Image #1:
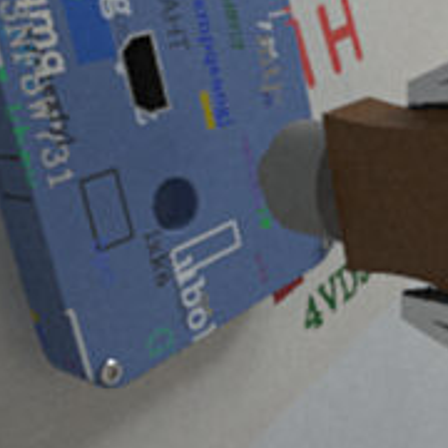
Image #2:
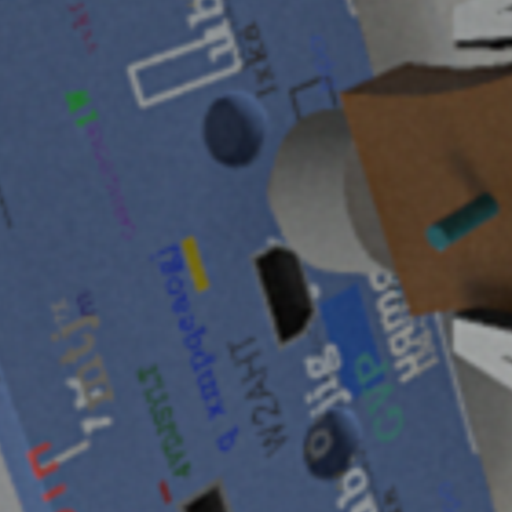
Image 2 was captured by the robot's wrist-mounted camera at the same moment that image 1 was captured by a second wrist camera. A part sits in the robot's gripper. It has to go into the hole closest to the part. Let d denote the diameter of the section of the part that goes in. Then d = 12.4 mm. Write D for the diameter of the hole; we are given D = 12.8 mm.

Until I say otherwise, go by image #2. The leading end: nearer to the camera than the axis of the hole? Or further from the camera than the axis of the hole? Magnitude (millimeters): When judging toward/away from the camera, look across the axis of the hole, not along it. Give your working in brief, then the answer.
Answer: Image #2: leading end at (298, 190), hole at (236, 129)
Image #1: leading end at (277, 171), hole at (176, 205)
Let g be the gap along the axis, d the offset away from image #2's camera, and s the offset downward in image #2
s ≈ 9.5 mm
In image #2 it looks 9.7 mm out along the axis: 0.52 g + 0.85 d - 0.04 s = 9.7
In image #1 it looks 21.0 mm out along the axis: 0.6 g - 0.8 d - 0.01 s = 21.0
Solving: g = 28.1 mm, d = -5.3 mm
Answer: 5.3 mm nearer
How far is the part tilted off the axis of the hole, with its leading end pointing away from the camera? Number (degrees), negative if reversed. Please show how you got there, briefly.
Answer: Leading end at (298, 190)
30 mm back along its center line: (438, 187)
If it were straight, that would be at (428, 204)
The difference has a component of 10.0 px further from the camera
At about 5.7 px/mm, that's 10.0 / 5.7 = 1.8 mm
Its back end leans asin(1.8 / 30) = 3° that way, so its leading end points nearer to the camera
Answer: -3
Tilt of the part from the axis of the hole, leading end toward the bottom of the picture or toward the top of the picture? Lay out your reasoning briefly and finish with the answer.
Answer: Leading end at (298, 190)
30 mm back along its center line: (438, 187)
If it were straight, that would be at (428, 204)
The difference has a component of 17.8 px toward the top of the picture
At about 7.59 px/mm, that's 17.8 / 7.59 = 2.3 mm
Its back end leans asin(2.3 / 30) = 4° that way, so its leading end points toward the bottom of the picture
Answer: Down
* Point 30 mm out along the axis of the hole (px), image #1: (261, 214)
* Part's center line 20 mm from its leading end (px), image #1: (342, 182)
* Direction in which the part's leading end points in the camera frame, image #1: [-0.68, -0.08, 0.73]
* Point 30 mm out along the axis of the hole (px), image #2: (337, 132)
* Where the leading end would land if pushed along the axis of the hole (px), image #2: (206, 180)
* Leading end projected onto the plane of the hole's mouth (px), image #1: (197, 168)
